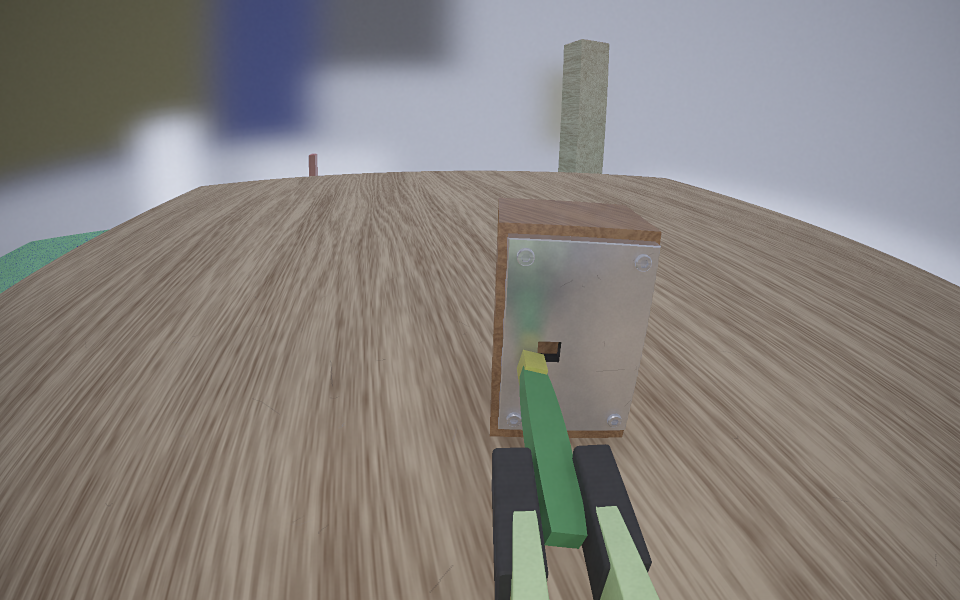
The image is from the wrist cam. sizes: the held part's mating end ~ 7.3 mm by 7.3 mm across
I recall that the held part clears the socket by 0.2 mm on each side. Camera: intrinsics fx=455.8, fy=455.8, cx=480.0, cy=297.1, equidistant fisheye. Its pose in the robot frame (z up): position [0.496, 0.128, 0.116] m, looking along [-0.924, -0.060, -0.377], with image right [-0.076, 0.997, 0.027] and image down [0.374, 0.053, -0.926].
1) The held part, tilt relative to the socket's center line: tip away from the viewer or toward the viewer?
Away

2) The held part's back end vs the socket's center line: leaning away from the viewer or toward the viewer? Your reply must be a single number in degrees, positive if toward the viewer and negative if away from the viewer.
2

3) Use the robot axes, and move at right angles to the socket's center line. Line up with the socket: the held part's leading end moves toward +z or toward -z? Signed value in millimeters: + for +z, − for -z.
3.4

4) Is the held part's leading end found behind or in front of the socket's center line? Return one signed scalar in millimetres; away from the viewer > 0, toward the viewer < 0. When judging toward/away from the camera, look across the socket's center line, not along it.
2.0

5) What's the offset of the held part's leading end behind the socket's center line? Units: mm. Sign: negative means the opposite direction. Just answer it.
2.0

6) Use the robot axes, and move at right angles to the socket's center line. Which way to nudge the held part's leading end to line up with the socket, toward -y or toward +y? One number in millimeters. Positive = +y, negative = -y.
6.1

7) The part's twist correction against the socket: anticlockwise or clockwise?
The twist correction is anticlockwise.

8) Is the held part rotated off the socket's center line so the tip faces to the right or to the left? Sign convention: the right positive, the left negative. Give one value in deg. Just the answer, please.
-2

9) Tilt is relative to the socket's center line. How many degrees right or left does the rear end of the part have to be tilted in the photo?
2° left.

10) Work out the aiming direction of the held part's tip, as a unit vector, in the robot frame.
[-1.00, -0.07, -0.04]

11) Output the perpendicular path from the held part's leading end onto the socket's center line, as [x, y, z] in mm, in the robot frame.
[-0.2, 6.1, 3.4]

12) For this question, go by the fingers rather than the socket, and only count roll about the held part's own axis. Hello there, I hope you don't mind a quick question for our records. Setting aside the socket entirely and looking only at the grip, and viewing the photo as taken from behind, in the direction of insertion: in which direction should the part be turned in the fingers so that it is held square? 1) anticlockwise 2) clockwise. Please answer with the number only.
1

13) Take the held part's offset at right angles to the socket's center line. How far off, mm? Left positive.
6.7 mm

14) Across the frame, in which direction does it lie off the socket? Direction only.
left
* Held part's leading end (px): (530, 360)
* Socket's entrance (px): (548, 351)
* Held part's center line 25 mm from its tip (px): (538, 401)
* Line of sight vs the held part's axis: 29°
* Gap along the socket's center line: 0.4 mm
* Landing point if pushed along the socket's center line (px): (529, 360)
